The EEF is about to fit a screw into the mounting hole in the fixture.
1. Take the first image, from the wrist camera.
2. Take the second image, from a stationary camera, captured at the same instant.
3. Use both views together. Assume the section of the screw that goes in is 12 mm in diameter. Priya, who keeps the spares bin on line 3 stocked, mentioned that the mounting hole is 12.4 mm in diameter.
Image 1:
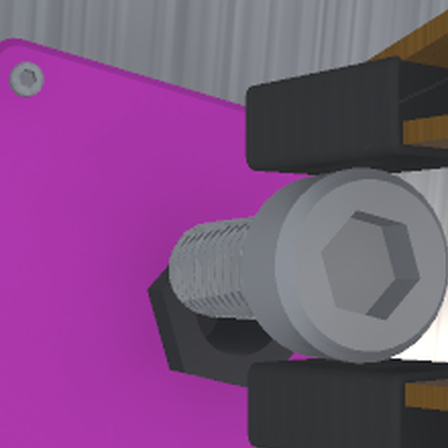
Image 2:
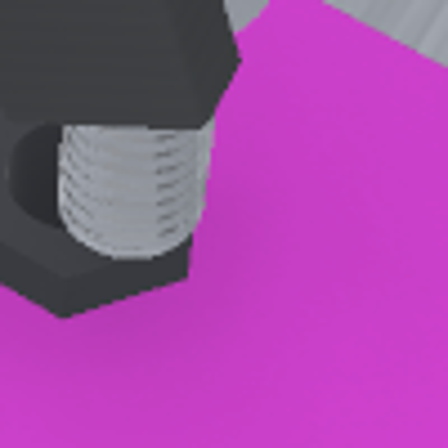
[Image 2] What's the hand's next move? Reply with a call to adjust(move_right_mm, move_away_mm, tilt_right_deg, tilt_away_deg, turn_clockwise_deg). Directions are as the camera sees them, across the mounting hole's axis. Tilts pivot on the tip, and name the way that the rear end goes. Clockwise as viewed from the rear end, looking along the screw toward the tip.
adjust(-4.3, 6.9, 0, 0, 0)

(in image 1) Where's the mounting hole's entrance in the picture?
(239, 309)

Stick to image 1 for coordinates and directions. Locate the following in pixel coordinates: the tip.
(210, 269)

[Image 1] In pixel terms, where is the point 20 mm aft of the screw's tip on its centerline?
(288, 267)

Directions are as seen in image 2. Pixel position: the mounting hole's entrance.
(80, 173)

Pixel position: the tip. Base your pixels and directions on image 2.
(129, 206)

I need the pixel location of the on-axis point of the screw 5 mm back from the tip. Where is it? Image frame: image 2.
(134, 164)

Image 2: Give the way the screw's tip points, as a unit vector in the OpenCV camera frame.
[0.05, 0.50, 0.87]

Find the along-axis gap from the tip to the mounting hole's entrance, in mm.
4.3

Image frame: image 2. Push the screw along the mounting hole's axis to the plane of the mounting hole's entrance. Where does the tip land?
(126, 241)

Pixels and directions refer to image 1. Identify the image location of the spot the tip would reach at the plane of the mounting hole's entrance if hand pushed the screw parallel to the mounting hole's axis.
(195, 270)
